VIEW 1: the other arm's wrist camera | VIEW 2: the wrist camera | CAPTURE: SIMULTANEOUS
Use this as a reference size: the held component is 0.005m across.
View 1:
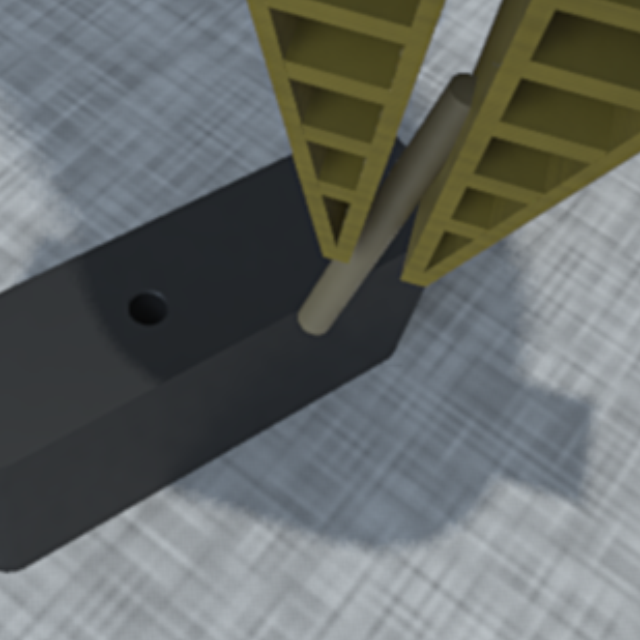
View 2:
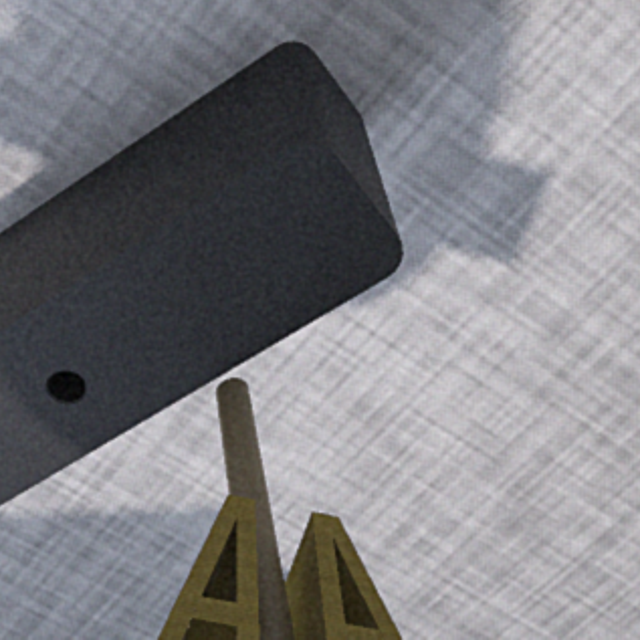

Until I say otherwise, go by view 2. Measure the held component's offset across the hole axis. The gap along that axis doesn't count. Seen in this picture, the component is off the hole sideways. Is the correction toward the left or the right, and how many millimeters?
Toward the left, 24 mm
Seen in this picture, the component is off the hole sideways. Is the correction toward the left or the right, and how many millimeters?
Toward the left, 24 mm
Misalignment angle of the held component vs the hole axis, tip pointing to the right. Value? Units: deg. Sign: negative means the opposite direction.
-9
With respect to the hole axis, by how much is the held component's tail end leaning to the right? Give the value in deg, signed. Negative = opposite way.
9
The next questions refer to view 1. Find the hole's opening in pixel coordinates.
[147, 307]
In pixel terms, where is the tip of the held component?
[314, 319]
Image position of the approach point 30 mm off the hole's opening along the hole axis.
[160, 178]
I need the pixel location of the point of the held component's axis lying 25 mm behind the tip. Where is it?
[377, 226]
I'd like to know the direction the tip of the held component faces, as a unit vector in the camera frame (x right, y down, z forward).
[-0.23, 0.47, 0.85]
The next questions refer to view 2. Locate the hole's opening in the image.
[66, 387]
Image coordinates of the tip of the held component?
[232, 390]
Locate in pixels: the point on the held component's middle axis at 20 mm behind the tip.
[251, 516]
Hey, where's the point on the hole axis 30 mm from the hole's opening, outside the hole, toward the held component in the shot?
[2, 589]
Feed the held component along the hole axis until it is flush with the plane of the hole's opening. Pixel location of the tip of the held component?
[232, 388]
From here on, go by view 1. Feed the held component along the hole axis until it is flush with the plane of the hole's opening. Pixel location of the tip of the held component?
[313, 321]
